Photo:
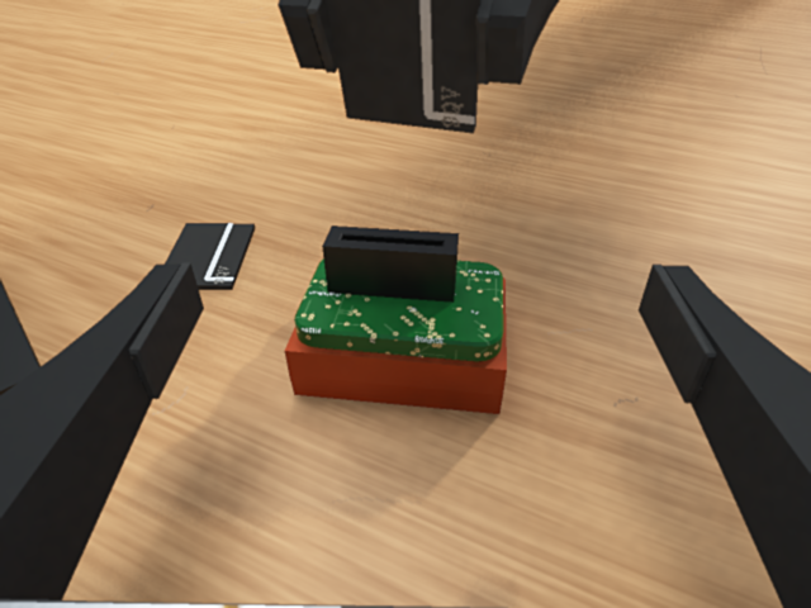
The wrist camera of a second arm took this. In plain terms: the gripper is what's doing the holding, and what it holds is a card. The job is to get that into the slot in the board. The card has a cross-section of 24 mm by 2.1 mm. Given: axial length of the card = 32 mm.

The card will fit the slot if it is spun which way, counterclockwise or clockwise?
counterclockwise
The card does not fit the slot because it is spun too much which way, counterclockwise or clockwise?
clockwise
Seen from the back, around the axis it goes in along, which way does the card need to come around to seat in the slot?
Counterclockwise
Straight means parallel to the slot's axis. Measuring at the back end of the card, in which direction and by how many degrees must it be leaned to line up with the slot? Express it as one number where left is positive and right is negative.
-3°
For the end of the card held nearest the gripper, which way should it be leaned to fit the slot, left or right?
right
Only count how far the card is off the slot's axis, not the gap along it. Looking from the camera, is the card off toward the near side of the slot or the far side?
Near side
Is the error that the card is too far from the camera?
No
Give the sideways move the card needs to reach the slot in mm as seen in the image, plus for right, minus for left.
-4.2 mm
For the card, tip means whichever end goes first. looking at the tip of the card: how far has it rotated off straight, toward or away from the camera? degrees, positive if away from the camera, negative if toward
+17°
